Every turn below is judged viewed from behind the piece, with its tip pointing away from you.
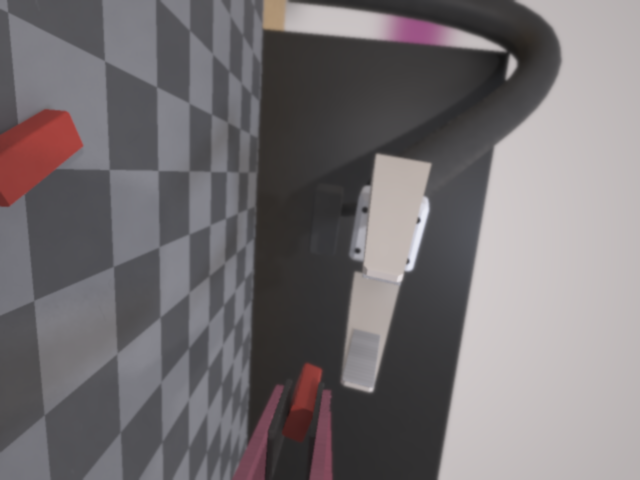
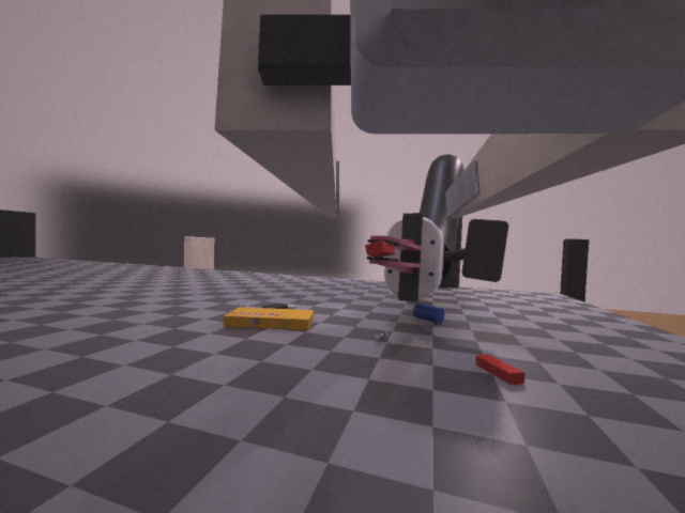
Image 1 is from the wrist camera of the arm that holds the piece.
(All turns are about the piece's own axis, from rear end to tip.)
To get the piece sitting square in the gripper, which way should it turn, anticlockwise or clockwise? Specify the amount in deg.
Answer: Anticlockwise, 17°
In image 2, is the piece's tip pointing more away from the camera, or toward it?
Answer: Toward
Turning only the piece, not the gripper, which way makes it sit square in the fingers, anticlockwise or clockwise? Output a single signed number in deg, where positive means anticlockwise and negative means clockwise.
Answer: 17
